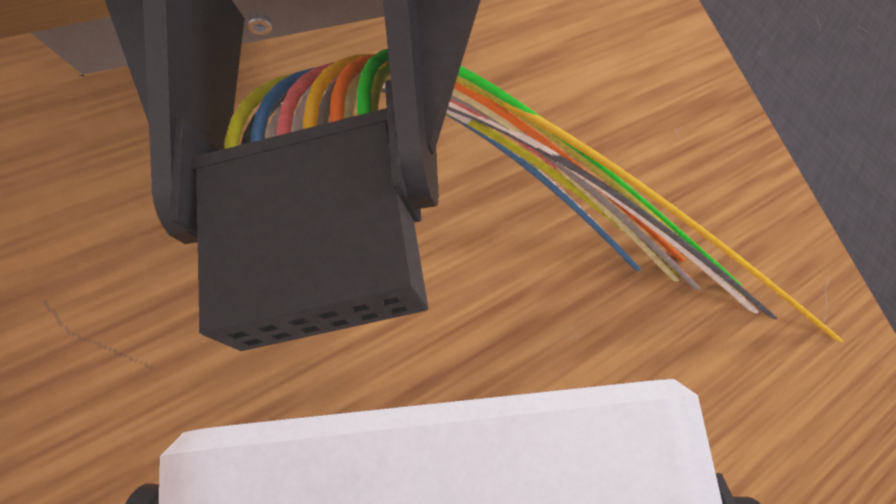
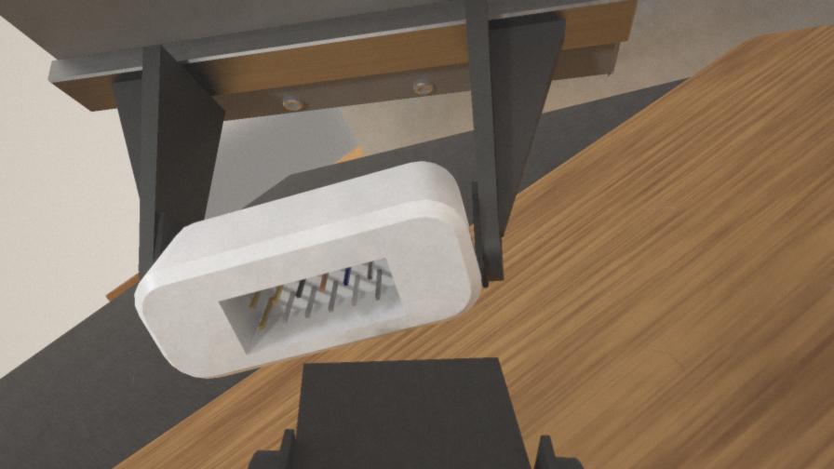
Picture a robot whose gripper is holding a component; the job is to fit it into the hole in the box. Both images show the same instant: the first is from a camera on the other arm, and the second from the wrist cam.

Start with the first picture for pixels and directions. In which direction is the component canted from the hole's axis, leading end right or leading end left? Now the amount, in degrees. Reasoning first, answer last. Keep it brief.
Leading end at (319, 322)
20 mm back along its center line: (306, 192)
If it were straight, that would be at (312, 185)
The difference has a component of 6.9 px left
At about 7.03 px/mm, that's 6.9 / 7.03 = 1.0 mm
Its tail end leans asin(1.0 / 20) = 3° that way, so its leading end points right
Answer: right, 3°

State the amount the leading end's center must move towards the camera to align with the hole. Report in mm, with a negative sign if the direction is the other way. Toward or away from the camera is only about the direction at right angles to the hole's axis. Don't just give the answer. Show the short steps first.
The first picture: leading end at (319, 322), hole at (431, 410)
The second picture: leading end at (401, 385), hole at (313, 308)
Let g be the gap along the axis, d the offset away from the first picture's camera, and s the offset to the right in the first picture
s ≈ -13.1 mm
In the first picture it looks 13.0 mm out along the axis: 1.0 g - 0.05 d = 13.0
In the second picture it looks 8.3 mm out along the axis: 0.57 g + 0.71 d + 0.4 s = 8.3
Solving: g = 13.4 mm, d = 8.3 mm
Answer: 8.3

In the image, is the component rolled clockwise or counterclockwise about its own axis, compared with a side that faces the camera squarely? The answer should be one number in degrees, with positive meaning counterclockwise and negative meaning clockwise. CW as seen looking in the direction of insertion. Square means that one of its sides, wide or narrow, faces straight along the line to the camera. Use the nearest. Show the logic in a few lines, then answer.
Across its leading end, its midline runs from (220, 344) to (420, 300)
Square to the camera, that would run from (208, 335) to (422, 310)
So it's rolled about 19° clockwise
Answer: -19

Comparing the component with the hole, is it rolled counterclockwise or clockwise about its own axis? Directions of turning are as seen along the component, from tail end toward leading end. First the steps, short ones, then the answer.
Across its leading end, its midline runs from (220, 344) to (420, 300)
Matched to the hole, that would run from (208, 335) to (422, 310)
So it's rolled about 18° clockwise
Answer: clockwise

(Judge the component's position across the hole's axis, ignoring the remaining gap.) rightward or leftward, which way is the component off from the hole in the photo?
leftward

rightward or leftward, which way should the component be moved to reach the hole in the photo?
rightward

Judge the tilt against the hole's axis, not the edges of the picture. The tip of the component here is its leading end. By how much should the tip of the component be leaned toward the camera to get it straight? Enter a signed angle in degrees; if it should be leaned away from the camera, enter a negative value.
-6°

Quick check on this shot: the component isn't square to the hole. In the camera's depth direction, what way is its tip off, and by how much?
Toward the camera, 6°
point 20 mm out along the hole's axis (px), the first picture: (415, 249)
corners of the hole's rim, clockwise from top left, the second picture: (218, 301), (385, 257), (406, 315), (246, 355)
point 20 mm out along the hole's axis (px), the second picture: (292, 391)
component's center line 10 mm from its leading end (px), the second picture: (406, 440)
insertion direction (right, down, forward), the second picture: [-0.02, -0.45, 0.89]
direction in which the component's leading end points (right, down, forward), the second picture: [-0.09, -0.52, 0.85]
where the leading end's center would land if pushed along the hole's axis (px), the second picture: (401, 332)
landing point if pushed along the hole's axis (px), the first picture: (324, 425)

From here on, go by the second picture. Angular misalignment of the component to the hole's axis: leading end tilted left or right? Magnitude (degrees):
left, 5°

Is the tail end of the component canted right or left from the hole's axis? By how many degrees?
right, 5°
